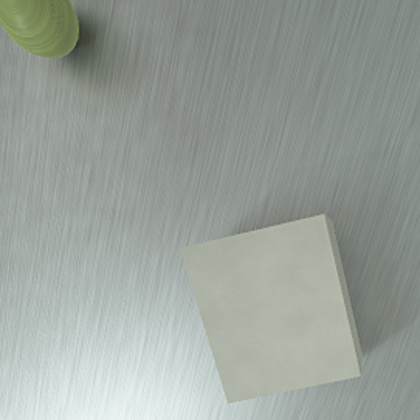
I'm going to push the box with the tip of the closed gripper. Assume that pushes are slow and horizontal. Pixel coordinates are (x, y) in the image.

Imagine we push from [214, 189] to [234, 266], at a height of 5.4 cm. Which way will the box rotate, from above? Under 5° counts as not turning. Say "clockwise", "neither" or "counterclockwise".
counterclockwise
